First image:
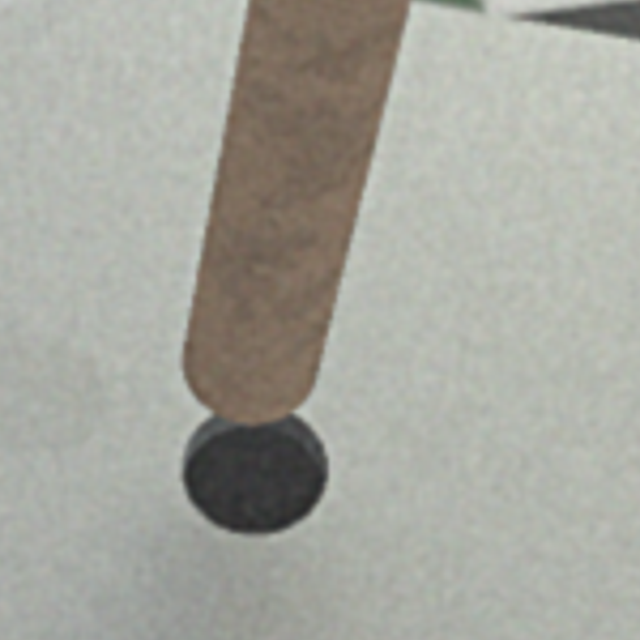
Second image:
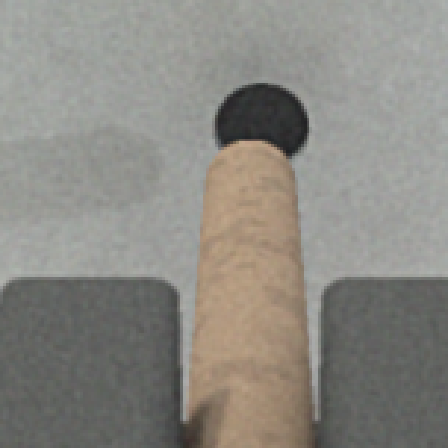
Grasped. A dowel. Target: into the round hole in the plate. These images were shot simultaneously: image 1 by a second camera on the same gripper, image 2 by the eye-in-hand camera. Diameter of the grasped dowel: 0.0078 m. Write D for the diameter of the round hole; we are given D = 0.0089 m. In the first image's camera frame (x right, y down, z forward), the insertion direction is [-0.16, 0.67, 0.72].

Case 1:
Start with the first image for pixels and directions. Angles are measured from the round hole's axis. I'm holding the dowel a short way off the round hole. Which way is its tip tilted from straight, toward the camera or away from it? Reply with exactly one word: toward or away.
toward
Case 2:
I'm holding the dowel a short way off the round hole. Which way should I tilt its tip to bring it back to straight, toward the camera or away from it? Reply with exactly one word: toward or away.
away
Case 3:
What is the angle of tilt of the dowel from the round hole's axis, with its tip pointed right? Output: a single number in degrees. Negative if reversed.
-3
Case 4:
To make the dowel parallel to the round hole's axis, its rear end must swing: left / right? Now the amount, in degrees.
left, 3 deg
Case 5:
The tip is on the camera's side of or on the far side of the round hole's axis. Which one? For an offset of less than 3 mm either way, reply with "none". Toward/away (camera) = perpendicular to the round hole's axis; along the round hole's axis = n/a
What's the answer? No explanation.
none
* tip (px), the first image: (250, 363)
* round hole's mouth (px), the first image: (255, 468)
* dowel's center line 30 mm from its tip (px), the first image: (322, 35)
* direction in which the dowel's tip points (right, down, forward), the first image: [-0.21, 0.69, 0.70]
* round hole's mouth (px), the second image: (261, 129)
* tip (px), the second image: (250, 184)
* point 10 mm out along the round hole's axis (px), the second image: (259, 163)
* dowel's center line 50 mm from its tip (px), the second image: (250, 406)
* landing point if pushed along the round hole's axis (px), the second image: (254, 140)
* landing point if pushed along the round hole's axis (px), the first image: (236, 474)
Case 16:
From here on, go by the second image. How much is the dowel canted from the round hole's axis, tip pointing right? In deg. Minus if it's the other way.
-1
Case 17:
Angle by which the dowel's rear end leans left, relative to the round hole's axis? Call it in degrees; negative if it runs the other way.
-1
